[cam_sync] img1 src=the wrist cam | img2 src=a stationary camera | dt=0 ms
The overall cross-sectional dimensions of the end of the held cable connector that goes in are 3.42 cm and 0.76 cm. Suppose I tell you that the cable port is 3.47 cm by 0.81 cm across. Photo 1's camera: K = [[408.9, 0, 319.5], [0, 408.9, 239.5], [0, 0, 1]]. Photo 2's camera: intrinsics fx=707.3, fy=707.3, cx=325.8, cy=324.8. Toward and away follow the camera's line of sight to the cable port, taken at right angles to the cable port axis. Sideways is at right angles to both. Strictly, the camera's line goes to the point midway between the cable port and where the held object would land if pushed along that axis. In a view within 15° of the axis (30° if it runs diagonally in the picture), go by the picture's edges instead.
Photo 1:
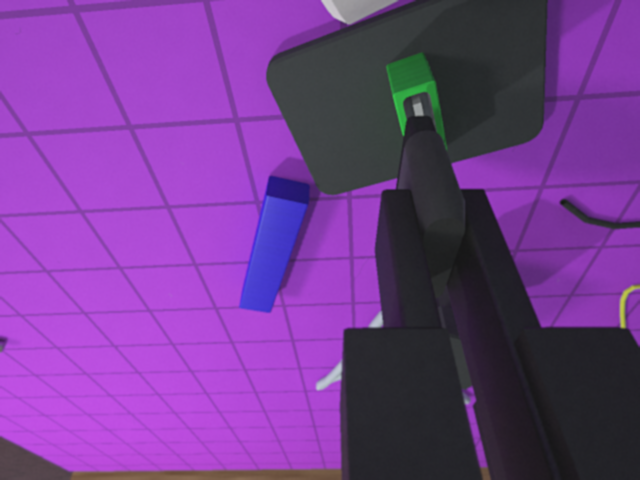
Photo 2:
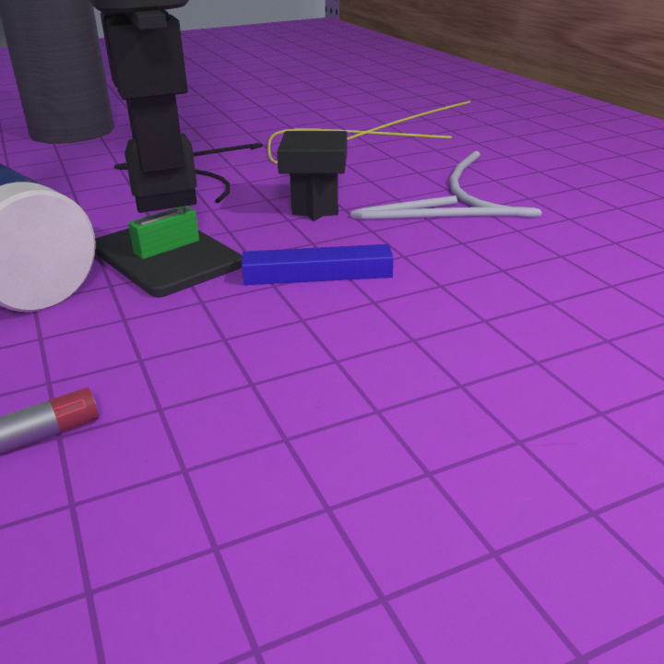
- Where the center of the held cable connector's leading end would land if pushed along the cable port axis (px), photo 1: (407, 151)
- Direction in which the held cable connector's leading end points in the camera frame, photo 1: [0.01, -0.73, 0.68]
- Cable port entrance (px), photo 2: (162, 216)
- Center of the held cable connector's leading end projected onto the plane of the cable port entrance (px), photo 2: (169, 218)

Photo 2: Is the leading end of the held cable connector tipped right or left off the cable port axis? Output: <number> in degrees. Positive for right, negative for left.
0
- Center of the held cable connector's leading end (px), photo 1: (411, 164)
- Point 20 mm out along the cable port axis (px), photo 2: (157, 183)

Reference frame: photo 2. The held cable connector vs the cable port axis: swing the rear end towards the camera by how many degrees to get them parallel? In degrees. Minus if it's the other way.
0

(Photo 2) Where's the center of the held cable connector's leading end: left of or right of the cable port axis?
Right

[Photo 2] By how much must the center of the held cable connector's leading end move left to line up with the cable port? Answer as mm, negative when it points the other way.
4
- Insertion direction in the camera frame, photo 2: [0.02, 0.85, 0.52]
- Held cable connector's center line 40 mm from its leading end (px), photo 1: (434, 263)

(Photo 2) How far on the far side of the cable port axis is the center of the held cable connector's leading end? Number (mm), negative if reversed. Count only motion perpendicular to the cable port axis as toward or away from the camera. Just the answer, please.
-5

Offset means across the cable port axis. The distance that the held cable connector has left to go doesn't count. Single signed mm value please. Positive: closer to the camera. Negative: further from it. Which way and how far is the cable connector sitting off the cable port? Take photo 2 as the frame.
5
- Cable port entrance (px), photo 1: (425, 142)

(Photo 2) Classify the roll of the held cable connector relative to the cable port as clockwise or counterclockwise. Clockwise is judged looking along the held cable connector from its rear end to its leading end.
Clockwise

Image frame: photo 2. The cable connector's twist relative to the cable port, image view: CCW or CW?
CW
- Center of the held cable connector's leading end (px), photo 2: (167, 206)
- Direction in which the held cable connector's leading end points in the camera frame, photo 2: [0.03, 0.85, 0.52]
